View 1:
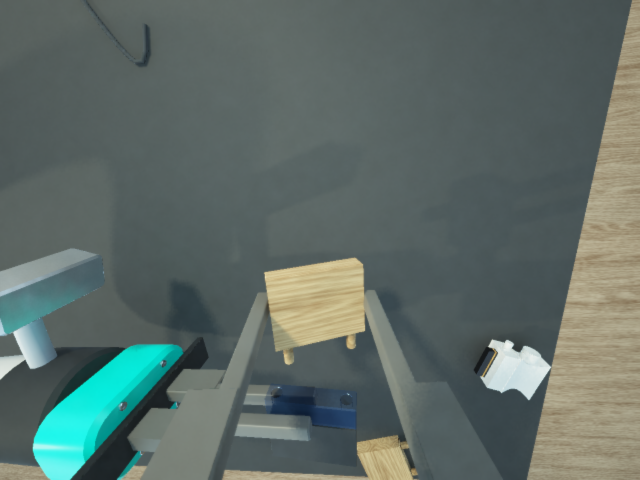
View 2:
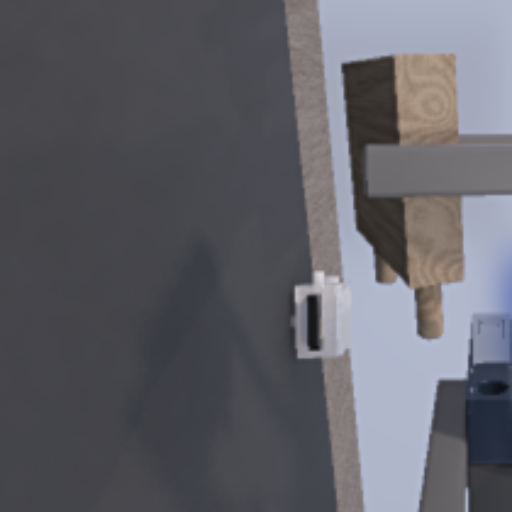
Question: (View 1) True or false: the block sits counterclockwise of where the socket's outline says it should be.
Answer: True.

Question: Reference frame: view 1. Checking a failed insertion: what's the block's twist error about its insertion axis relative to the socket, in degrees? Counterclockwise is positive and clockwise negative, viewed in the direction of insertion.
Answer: 23°

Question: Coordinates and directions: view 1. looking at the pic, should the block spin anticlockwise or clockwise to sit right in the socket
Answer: clockwise

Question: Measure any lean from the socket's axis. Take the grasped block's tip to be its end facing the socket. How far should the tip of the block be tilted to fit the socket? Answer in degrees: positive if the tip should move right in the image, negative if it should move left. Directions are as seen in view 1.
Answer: -2°

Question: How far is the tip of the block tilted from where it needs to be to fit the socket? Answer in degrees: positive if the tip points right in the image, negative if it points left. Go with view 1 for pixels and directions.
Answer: +2°

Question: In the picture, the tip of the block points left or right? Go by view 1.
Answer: right

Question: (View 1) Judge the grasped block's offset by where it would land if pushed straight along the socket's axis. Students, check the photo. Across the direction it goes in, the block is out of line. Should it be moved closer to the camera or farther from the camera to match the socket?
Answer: Closer

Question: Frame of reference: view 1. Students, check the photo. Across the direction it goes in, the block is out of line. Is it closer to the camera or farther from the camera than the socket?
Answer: Farther

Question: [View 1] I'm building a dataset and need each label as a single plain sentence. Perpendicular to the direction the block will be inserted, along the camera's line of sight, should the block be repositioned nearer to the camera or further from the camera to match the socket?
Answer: It should be repositioned nearer to the camera.

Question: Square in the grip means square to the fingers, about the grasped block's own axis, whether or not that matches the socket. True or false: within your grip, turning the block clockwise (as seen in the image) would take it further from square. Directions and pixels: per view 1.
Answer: False

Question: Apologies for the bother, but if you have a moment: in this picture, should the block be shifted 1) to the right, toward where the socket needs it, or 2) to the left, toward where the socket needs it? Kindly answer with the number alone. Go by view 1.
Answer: 2

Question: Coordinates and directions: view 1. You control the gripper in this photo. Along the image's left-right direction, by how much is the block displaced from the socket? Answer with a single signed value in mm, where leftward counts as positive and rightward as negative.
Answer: -8.1 mm

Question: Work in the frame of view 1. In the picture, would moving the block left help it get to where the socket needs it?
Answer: Yes
